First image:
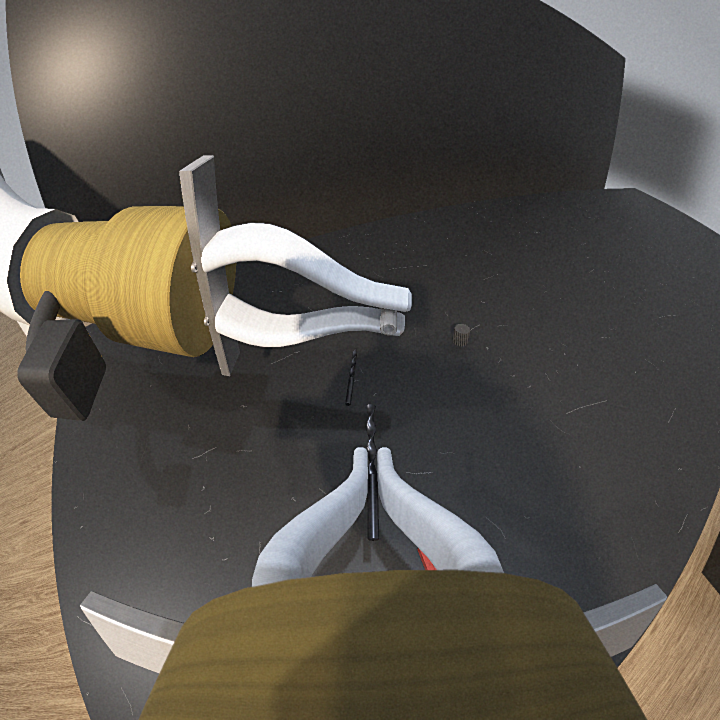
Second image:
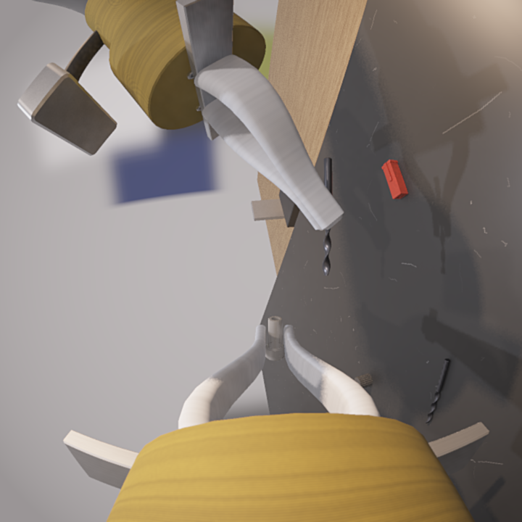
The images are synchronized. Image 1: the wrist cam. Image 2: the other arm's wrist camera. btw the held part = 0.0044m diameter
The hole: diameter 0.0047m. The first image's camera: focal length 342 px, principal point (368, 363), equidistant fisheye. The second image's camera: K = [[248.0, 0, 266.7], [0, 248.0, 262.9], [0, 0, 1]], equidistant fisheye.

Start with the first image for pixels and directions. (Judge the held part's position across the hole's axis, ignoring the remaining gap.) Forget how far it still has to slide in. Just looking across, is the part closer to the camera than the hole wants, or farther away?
farther away
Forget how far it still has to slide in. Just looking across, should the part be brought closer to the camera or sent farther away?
closer
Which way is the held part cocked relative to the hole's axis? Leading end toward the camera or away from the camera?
toward
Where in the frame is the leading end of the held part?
(371, 405)
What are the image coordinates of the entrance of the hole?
(388, 330)
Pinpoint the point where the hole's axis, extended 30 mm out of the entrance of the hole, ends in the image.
(387, 383)
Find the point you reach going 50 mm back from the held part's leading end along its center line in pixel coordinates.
(373, 513)
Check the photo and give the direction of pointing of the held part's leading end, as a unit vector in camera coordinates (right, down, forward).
[-0.01, -0.79, 0.62]
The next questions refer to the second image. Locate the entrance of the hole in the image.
(275, 318)
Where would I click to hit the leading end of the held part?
(325, 275)
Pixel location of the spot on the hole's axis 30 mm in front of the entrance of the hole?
(275, 263)
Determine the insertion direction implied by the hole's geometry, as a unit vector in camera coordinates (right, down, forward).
[0.00, 0.99, 0.16]
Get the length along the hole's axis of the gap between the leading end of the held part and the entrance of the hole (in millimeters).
24.4 mm
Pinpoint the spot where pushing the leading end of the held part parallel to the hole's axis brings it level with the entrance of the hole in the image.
(323, 319)
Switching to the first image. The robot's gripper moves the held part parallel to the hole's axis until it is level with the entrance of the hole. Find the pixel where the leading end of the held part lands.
(373, 365)
